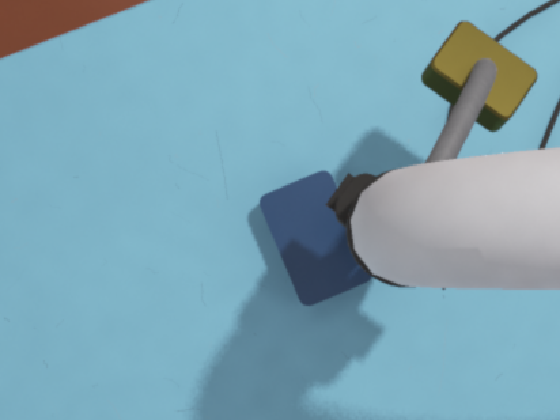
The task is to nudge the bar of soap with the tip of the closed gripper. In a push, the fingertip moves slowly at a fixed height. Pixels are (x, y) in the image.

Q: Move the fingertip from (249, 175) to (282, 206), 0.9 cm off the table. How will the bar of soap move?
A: It slides along with almost no turn.
